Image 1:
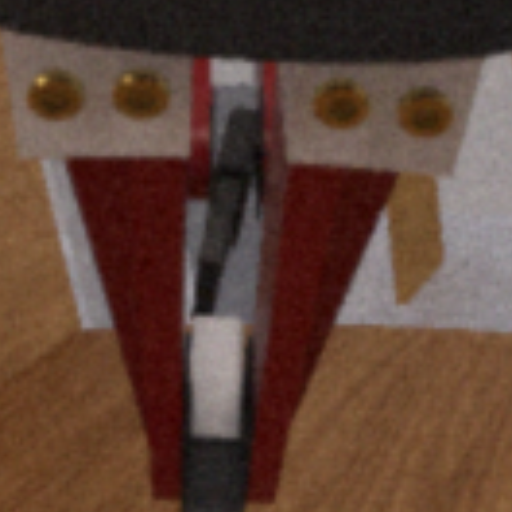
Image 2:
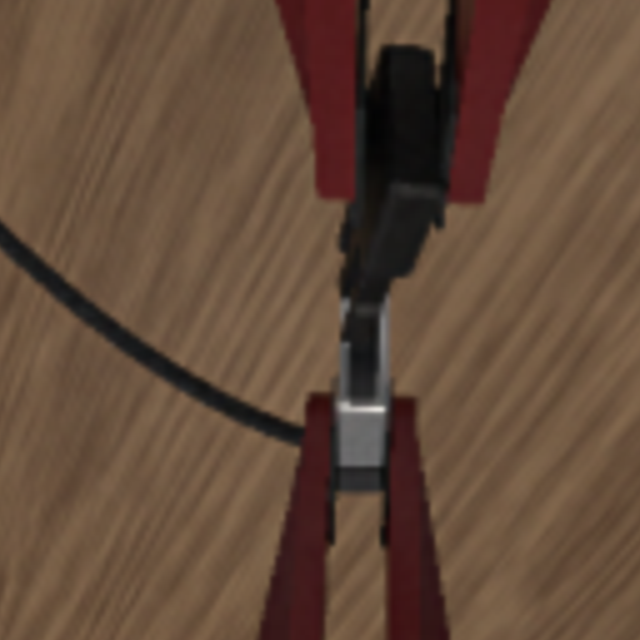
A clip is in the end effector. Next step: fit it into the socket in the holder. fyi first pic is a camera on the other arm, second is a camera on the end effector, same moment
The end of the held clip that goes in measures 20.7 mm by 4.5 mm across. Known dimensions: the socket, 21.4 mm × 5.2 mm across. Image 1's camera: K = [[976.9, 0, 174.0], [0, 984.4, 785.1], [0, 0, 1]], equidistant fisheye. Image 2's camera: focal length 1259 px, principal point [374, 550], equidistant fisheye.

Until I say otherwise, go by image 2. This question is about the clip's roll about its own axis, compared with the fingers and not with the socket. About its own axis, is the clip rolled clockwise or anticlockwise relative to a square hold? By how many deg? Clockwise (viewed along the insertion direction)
Anticlockwise, 4 degrees
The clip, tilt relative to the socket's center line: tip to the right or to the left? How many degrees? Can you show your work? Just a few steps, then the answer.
Tip at [352, 291]
30 mm back along its center line: [389, 184]
If it were straight, that would be at [353, 182]
The difference has a component of 35.2 px to the right
At about 7.39 px/mm, that's 35.2 / 7.39 = 4.8 mm
Its rear end leans asin(4.8 / 30) = 9° that way, so its tip points to the left
Answer: Left, 9 degrees
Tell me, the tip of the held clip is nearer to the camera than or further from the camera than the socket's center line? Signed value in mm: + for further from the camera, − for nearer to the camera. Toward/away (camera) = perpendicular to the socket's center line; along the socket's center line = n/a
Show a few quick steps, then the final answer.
Image 2: tip at [352, 291], socket at [364, 341]
Image 1: tip at [204, 292], socket at [214, 358]
Let g be the gap along the axis, d the offset away from image 2's camera, and s the offset to the right in image 2
s ≈ -2.1 mm
In image 2 it looks 8.0 mm out along the axis: 0.47 g + 0.88 d + 0.01 s = 8.0
In image 1 it looks 13.1 mm out along the axis: 0.79 g - 0.62 d - 0.02 s = 13.1
Solving: g = 16.7 mm, d = 0.2 mm
Answer: 0.2
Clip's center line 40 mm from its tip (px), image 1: [237, 165]
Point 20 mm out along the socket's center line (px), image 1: [215, 280]
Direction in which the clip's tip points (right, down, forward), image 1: [-0.19, 0.96, -0.23]
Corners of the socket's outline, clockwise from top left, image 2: [351, 287], [381, 288], [377, 399], [346, 398]
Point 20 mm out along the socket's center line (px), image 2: [366, 282]
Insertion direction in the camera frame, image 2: [-0.02, 0.31, 0.95]
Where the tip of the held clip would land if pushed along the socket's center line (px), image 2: [351, 340]
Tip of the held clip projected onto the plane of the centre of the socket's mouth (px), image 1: [203, 358]
